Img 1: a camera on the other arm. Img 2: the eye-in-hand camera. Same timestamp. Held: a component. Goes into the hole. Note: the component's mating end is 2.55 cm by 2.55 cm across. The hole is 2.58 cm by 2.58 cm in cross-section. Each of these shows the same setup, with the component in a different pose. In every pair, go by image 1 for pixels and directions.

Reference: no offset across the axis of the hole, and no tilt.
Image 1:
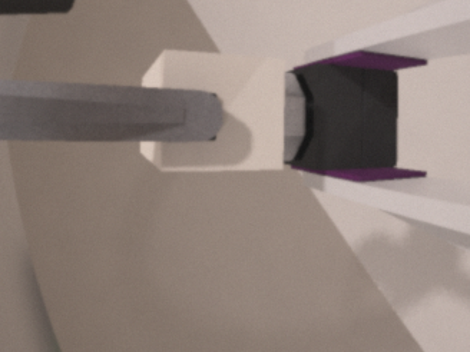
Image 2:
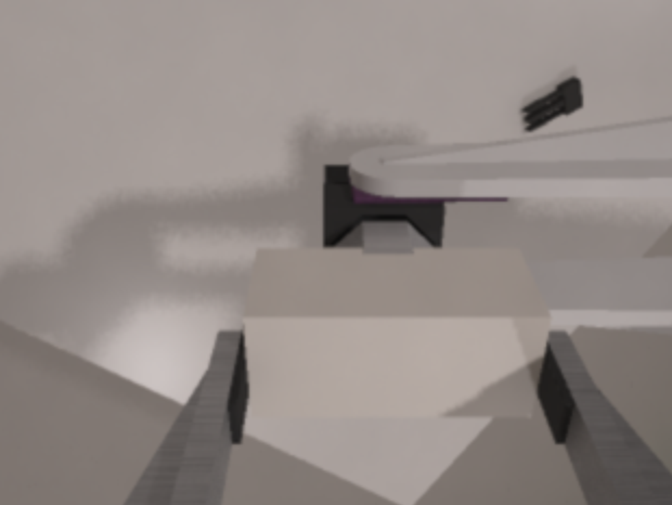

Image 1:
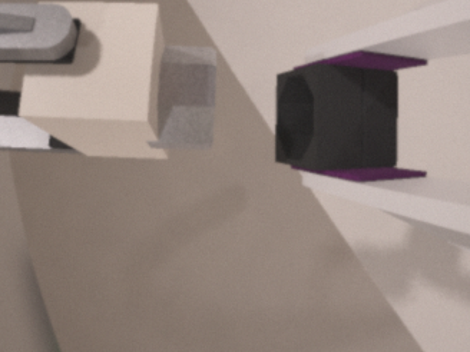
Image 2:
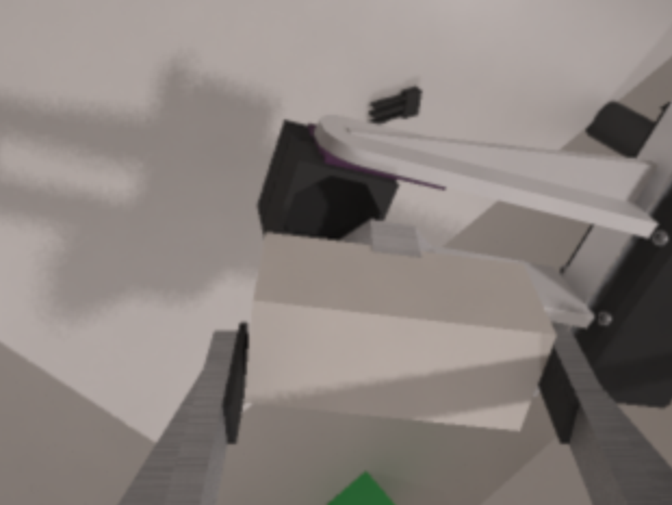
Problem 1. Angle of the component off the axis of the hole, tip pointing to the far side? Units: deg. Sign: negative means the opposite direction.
-12.3
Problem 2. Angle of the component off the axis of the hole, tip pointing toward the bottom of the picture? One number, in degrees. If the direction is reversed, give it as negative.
+0.1
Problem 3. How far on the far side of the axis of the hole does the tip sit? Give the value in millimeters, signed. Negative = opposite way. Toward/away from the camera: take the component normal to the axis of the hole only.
-6.4
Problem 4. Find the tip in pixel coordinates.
[213, 99]
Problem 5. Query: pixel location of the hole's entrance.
[294, 117]

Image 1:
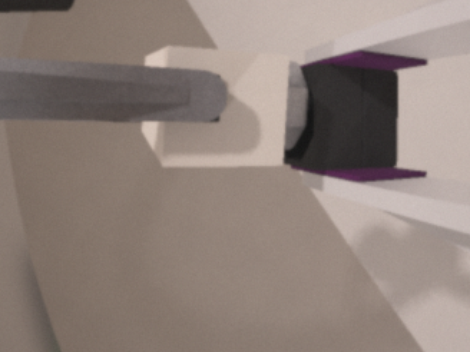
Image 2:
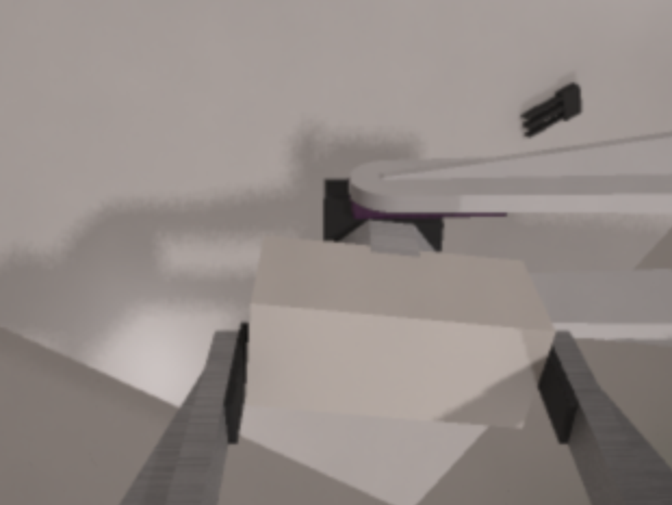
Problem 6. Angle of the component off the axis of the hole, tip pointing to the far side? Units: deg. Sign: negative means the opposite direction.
0.0
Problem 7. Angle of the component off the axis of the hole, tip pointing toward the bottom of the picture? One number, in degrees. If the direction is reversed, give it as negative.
0.0
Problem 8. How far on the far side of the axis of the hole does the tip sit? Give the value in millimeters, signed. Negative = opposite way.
0.0
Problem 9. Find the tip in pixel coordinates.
[289, 104]
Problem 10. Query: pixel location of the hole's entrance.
[294, 117]

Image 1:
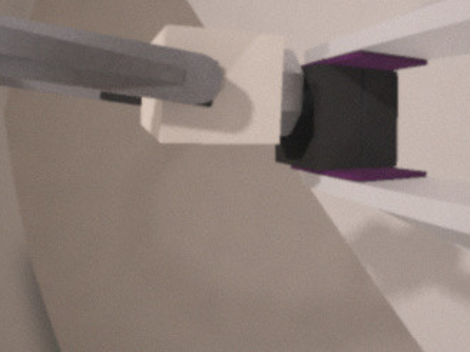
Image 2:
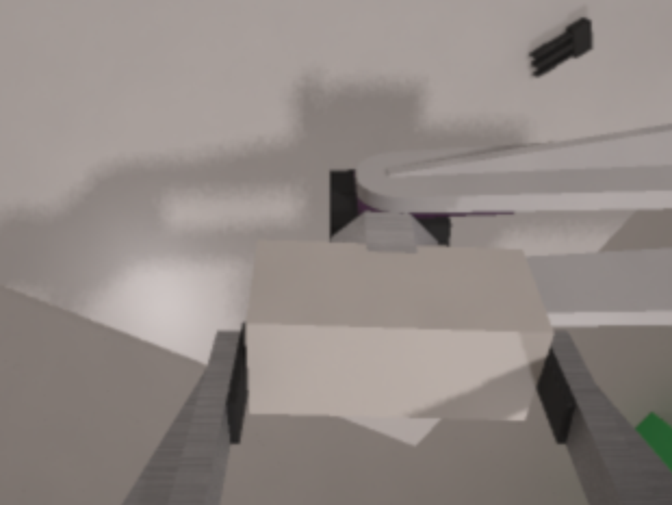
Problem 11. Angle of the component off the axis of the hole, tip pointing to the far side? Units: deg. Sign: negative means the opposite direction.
0.0
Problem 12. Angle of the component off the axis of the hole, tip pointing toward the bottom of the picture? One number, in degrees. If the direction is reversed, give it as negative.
0.0
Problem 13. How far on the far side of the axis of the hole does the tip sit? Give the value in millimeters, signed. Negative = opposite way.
+2.4
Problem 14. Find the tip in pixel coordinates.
[285, 92]
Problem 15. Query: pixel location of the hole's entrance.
[294, 117]

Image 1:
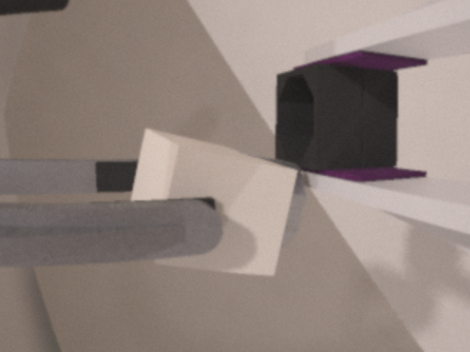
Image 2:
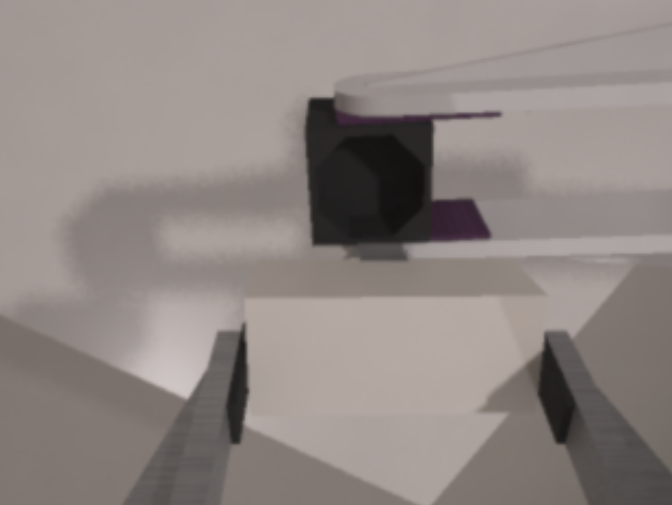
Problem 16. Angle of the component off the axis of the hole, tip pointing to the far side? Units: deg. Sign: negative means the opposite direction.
+3.2
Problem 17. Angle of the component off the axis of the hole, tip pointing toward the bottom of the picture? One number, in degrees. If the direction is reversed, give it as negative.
+11.5
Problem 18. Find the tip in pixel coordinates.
[284, 204]
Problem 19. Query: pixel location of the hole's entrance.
[294, 117]
